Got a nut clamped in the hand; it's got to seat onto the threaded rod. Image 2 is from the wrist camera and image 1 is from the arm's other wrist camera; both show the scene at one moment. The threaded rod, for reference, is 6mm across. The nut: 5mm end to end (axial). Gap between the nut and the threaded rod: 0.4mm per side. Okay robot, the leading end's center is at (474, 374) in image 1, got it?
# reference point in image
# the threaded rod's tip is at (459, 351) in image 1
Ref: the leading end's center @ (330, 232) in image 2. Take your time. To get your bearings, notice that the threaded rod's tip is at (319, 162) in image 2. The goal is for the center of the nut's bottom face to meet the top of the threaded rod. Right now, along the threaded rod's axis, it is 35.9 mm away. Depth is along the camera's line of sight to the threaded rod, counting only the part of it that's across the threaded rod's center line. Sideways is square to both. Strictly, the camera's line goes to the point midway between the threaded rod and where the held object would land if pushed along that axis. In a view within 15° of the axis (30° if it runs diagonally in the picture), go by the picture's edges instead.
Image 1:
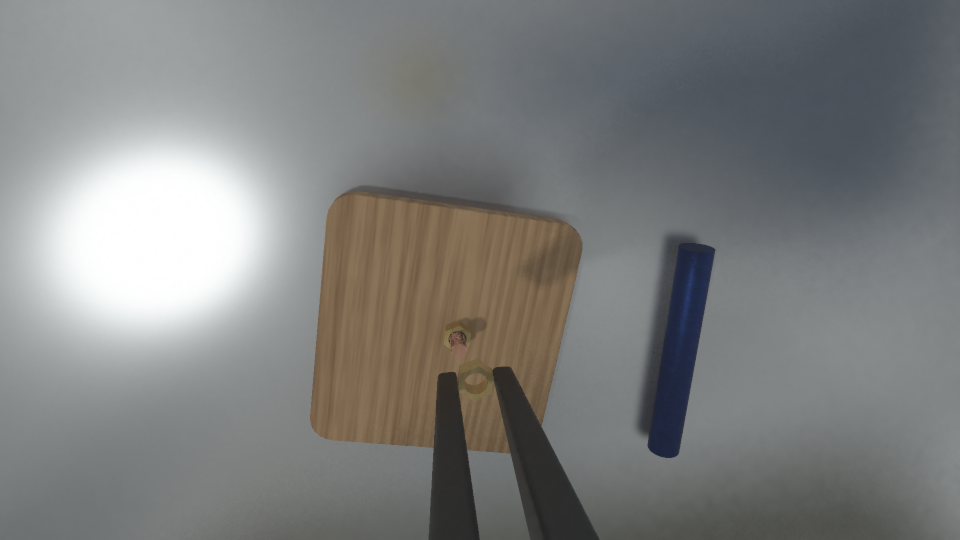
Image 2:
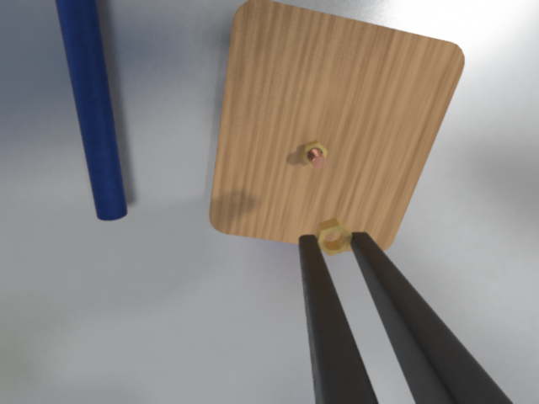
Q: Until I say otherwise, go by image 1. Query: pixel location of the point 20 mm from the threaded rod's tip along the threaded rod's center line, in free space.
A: (463, 380)
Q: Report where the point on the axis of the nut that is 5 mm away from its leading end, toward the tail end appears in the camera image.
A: (475, 383)
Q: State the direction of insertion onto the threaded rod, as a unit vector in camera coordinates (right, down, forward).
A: [-0.10, -0.32, 0.94]
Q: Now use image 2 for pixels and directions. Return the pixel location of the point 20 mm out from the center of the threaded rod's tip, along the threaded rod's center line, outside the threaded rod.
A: (329, 181)
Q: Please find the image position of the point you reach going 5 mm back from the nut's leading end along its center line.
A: (334, 240)
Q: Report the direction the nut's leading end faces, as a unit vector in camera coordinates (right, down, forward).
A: [-0.04, -0.43, 0.90]
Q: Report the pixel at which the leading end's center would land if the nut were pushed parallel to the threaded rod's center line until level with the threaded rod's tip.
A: (312, 187)
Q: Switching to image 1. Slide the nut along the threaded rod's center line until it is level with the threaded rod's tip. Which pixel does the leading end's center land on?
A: (464, 323)
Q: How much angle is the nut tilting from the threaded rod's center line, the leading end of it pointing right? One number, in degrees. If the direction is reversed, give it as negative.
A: 0
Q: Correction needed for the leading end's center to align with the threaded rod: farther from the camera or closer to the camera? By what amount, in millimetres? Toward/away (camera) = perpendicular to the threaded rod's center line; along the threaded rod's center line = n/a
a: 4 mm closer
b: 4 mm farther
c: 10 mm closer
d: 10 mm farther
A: d
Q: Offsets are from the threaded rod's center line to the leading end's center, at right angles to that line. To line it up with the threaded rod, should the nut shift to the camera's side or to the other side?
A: the other side
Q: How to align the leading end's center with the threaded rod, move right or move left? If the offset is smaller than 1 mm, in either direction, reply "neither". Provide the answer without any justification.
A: left
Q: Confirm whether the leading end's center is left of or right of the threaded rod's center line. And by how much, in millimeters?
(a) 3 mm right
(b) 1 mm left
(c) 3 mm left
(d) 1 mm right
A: a
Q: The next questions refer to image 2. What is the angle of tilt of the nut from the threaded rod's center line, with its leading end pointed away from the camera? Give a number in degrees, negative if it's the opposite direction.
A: 0
